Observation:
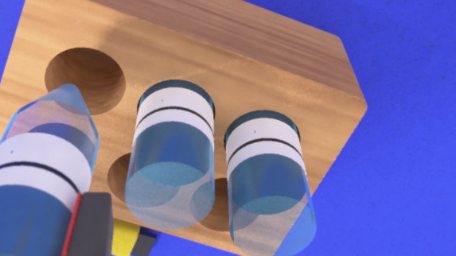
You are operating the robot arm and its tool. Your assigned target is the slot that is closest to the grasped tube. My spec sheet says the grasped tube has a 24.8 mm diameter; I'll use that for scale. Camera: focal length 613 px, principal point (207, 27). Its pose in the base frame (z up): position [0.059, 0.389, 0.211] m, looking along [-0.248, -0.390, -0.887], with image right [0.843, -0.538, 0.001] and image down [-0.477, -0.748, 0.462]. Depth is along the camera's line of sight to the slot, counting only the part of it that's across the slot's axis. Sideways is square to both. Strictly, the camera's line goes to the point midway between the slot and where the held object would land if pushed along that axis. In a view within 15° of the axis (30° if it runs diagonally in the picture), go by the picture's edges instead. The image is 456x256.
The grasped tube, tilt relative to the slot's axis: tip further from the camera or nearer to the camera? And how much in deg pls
0 degrees
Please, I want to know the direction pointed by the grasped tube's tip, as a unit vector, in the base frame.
[0.00, 0.00, -1.00]
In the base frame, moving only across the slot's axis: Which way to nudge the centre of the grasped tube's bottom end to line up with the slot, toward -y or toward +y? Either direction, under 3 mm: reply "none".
-y
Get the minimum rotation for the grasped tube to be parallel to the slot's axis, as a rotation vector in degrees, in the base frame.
[0, 0, 0]
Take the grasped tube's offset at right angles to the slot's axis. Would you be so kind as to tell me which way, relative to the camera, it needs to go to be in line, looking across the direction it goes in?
Away from the camera
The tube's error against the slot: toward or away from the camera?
Toward
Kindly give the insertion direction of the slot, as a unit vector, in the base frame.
[0.00, 0.00, -1.00]
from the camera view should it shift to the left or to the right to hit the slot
to the right
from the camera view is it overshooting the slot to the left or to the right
to the left
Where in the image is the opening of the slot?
(85, 82)
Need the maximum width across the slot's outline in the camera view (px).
82
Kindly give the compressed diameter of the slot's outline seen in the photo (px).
67
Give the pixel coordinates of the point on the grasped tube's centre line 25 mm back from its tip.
(50, 145)
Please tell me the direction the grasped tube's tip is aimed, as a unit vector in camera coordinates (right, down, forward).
[0.00, -0.46, 0.89]
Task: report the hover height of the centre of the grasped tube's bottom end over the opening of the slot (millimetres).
13.7
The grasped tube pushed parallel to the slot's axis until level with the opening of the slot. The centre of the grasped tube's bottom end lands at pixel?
(78, 68)
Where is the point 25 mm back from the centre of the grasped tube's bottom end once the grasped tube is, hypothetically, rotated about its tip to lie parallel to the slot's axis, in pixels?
(50, 145)
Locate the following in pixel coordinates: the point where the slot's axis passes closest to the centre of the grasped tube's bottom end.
(77, 106)
